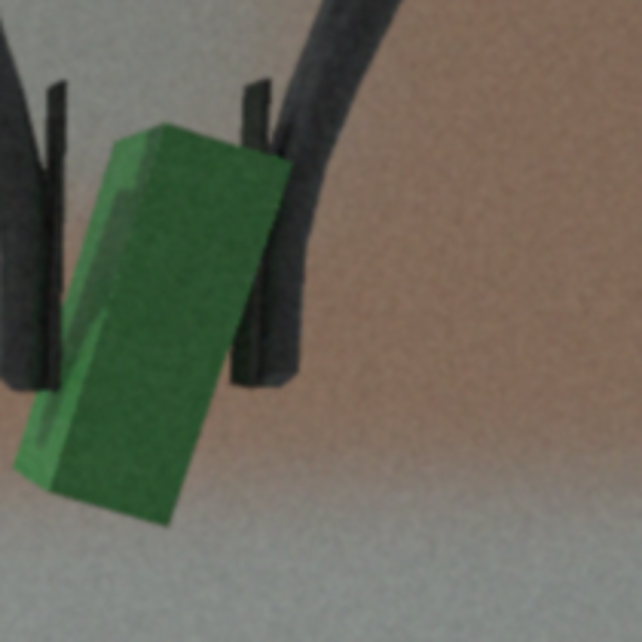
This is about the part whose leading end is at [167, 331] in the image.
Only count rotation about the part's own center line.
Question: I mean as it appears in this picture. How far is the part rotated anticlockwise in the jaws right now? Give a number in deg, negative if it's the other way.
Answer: -17
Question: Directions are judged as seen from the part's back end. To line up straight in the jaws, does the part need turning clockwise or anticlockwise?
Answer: clockwise
